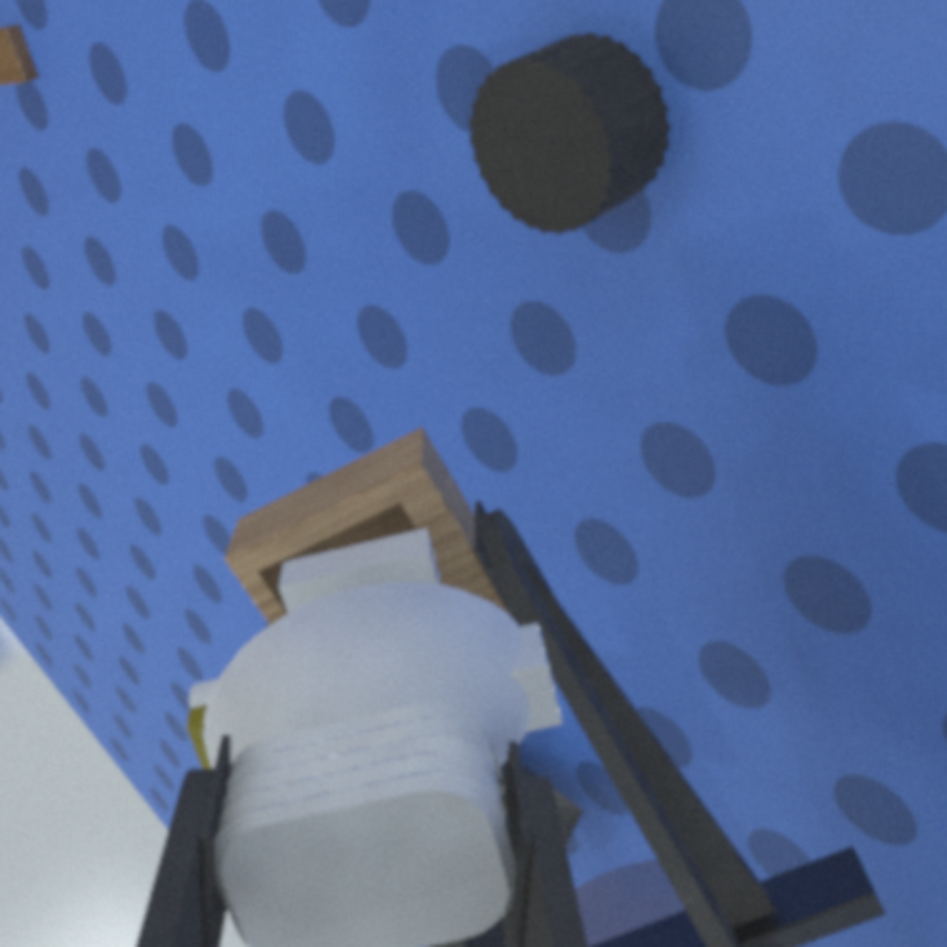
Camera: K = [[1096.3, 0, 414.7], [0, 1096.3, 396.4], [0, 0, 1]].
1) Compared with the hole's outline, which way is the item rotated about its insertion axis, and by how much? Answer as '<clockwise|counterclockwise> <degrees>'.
clockwise 14
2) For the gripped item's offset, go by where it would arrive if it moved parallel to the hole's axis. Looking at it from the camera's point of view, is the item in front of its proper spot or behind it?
front
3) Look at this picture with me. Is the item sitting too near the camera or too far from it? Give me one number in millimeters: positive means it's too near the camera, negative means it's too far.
+1 mm
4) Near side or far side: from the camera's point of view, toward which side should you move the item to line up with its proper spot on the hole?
Far side
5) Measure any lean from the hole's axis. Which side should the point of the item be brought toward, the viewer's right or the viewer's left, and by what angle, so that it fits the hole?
The viewer's right, 2°
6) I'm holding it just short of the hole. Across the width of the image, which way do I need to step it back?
To the left.
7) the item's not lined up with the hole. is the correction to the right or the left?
to the left
